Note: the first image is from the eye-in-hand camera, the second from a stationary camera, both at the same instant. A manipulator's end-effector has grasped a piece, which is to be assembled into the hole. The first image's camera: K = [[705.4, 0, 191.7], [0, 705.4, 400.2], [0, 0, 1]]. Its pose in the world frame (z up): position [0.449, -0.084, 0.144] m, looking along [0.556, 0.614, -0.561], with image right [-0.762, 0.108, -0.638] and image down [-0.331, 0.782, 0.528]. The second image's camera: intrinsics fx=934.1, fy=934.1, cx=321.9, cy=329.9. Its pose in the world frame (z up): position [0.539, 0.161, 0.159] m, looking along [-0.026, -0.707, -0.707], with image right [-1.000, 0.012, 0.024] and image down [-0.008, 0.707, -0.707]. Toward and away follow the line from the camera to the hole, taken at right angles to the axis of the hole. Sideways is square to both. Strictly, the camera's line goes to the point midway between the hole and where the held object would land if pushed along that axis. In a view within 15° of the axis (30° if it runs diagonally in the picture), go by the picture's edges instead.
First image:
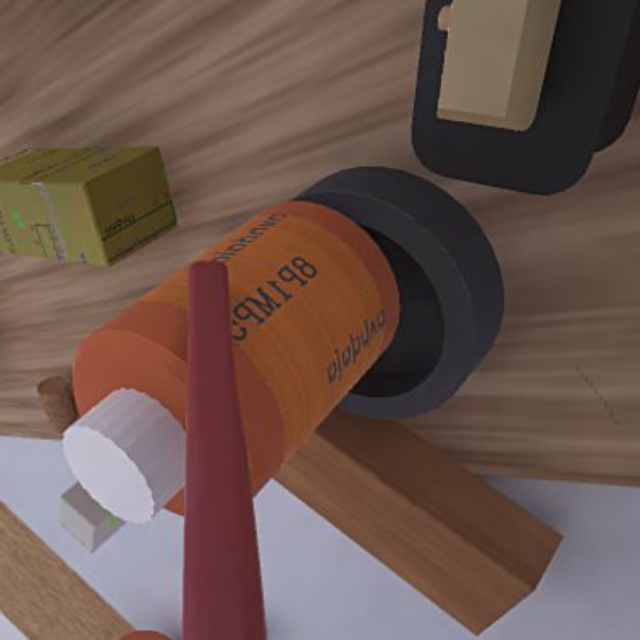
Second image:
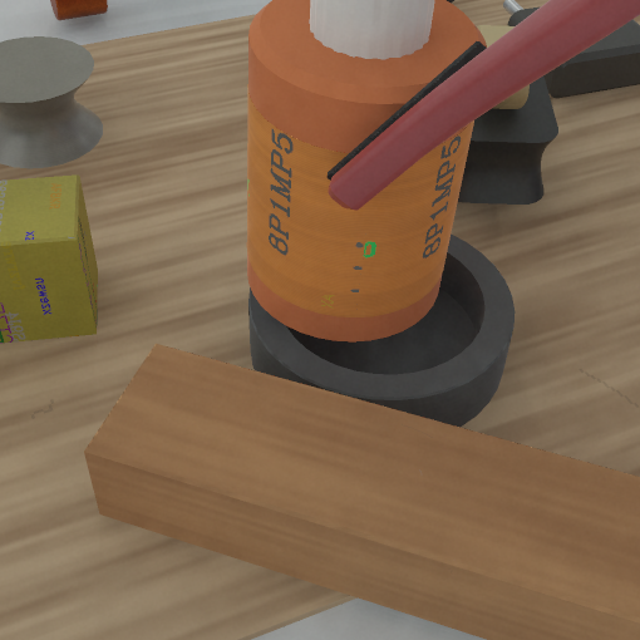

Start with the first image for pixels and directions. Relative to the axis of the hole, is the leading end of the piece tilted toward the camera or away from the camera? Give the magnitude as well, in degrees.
Away, 1°
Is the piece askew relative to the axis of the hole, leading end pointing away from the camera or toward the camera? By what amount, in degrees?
Away, 1°
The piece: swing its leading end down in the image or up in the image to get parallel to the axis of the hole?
Down
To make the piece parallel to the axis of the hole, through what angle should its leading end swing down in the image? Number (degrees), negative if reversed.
+2
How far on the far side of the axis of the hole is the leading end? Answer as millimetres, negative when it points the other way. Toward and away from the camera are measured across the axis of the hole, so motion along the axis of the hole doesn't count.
+1.4
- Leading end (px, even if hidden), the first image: [316, 286]
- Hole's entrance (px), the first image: [349, 314]
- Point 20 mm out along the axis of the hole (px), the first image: [303, 355]
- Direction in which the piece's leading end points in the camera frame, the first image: [0.61, -0.55, 0.57]
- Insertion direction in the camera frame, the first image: [0.64, -0.53, 0.56]
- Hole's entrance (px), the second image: [381, 298]
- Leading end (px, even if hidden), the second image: [343, 278]
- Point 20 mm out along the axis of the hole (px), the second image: [388, 228]
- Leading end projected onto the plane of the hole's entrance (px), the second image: [342, 281]
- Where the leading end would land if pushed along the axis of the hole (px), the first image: [318, 285]
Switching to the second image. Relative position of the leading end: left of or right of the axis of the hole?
Left
